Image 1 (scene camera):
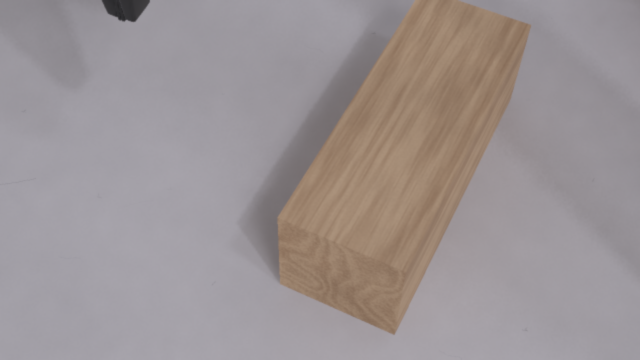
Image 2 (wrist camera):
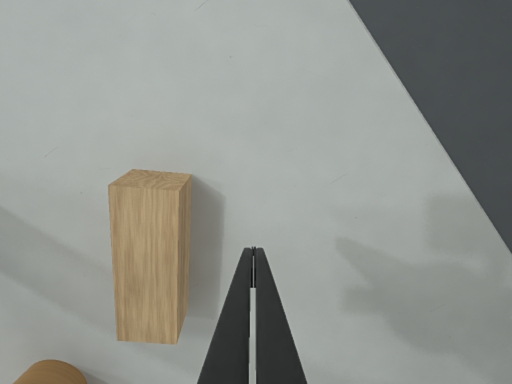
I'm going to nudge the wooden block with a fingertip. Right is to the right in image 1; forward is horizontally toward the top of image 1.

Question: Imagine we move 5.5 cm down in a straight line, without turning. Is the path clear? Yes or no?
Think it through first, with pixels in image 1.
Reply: Path of the gripper's tip: (129, 10) to (154, 133)
Height above the table: 10.9 cm to 5.4 cm
Nothing is in the way.
Answer: Yes
